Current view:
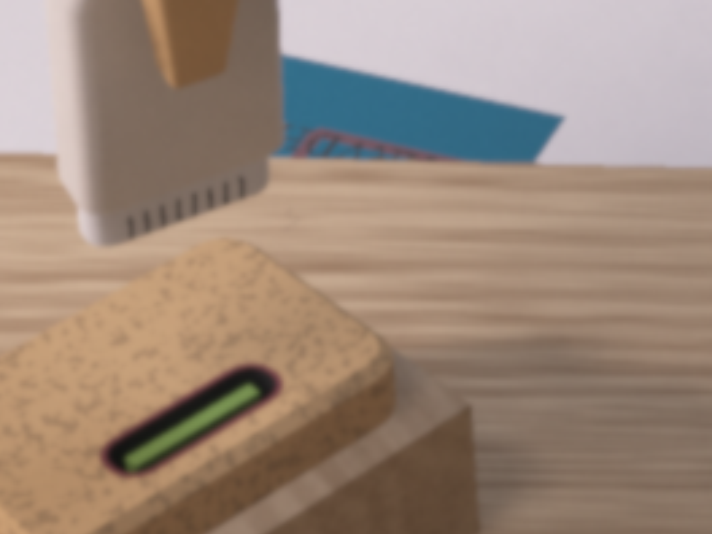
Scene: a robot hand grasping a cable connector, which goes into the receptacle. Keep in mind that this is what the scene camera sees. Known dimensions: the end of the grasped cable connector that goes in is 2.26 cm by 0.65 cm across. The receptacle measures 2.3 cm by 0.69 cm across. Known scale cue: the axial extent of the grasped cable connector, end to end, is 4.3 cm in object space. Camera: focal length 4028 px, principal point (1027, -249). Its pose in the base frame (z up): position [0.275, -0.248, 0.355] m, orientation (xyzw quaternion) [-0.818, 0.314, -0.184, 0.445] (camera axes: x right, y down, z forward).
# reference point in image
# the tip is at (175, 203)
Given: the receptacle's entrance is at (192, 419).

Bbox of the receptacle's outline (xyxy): [106, 368, 276, 472]
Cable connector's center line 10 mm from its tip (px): (171, 140)
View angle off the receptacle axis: 49 deg
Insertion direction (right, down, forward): [-0.02, 0.84, 0.54]
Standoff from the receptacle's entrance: 31.2 mm
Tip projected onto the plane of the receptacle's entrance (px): (199, 409)
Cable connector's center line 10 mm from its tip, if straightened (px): (167, 134)
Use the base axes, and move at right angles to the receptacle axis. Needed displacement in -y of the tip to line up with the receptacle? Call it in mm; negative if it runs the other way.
1.0
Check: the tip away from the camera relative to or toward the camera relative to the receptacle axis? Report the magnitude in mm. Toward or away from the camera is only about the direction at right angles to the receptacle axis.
1.7 mm away
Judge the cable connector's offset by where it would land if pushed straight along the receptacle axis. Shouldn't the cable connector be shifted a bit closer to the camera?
Yes
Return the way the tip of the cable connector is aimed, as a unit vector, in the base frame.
[0.02, 0.12, -0.99]
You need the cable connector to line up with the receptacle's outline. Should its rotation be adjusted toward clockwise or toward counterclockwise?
It should be adjusted toward counterclockwise.
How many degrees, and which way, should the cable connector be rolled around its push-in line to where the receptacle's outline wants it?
13° counterclockwise.
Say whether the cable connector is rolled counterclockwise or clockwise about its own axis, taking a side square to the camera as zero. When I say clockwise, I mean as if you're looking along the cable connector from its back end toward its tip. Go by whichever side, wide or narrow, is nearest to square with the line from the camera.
Counterclockwise
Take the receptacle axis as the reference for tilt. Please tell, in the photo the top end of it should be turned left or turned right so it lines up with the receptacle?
left
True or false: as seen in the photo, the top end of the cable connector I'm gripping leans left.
False
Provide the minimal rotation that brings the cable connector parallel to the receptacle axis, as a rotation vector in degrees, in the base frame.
[-7, 1, 0]
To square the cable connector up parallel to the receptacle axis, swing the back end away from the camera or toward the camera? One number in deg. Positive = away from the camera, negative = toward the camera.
6
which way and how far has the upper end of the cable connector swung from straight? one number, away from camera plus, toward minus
-6°
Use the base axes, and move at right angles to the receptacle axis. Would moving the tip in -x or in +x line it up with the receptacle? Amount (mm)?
1.6 mm -x
